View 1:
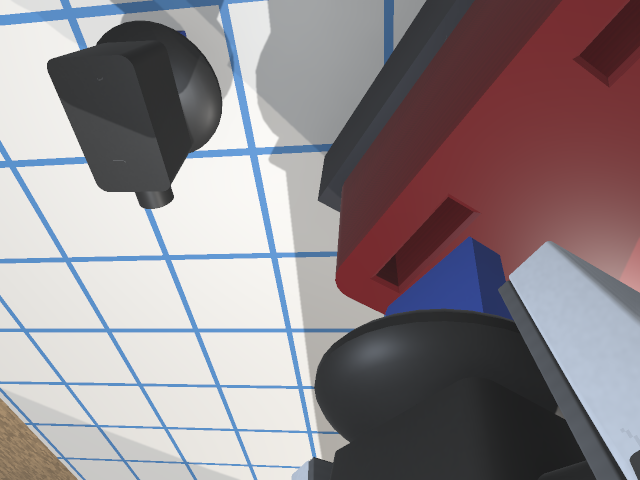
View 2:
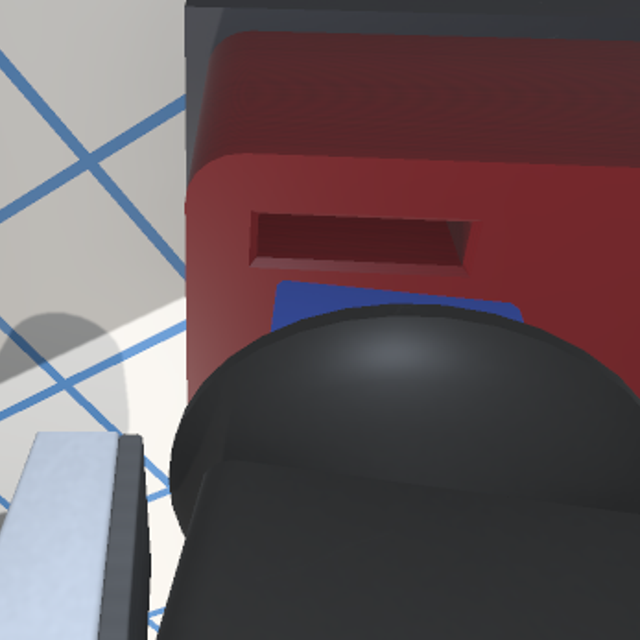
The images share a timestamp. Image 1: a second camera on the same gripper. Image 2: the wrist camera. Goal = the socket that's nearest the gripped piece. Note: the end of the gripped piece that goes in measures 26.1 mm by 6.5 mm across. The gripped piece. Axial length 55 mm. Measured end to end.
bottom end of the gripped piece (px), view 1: (437, 281)
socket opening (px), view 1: (421, 248)
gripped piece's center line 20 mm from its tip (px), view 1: (441, 367)
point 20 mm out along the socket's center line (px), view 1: (433, 313)
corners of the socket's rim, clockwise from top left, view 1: (448, 199), (474, 214), (398, 289), (375, 277)
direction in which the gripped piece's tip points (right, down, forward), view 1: [0.18, -0.63, 0.75]
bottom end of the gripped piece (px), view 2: (391, 313)
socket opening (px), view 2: (362, 244)
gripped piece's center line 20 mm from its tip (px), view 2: (402, 446)
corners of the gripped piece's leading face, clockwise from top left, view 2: (283, 280), (510, 302), (499, 347), (280, 323)
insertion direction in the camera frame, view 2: [0.07, -0.53, 0.84]
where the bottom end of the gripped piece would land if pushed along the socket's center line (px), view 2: (378, 248)
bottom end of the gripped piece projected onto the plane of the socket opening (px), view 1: (429, 243)
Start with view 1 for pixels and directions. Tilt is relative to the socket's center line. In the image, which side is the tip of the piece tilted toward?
Right
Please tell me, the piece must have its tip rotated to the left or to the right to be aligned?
To the left.
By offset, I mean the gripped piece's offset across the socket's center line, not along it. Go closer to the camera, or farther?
Farther.
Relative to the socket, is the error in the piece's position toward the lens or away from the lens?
Toward the lens
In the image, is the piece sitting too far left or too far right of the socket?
Right
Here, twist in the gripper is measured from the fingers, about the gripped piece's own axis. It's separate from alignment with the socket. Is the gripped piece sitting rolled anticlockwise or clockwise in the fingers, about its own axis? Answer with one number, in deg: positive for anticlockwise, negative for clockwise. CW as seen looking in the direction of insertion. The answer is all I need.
-1
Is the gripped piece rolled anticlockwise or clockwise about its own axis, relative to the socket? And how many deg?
0°
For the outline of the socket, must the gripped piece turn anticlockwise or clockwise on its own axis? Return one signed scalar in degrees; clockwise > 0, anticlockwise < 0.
0
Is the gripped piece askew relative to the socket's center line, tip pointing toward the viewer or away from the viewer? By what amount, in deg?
1° toward
